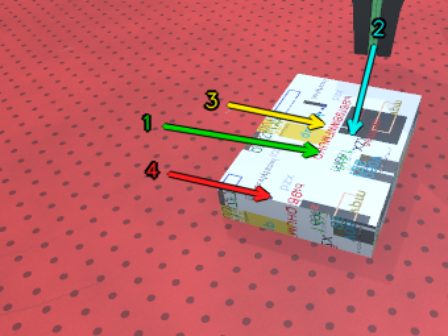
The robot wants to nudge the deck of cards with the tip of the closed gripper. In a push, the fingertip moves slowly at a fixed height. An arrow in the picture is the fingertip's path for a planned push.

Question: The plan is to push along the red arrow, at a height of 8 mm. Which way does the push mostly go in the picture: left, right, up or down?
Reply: right

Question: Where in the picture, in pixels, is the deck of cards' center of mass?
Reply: (329, 151)

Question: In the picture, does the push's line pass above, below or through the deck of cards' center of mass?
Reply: Below it

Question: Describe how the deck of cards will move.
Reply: It slides, and turns counterclockwise by about 25° (seen from above).
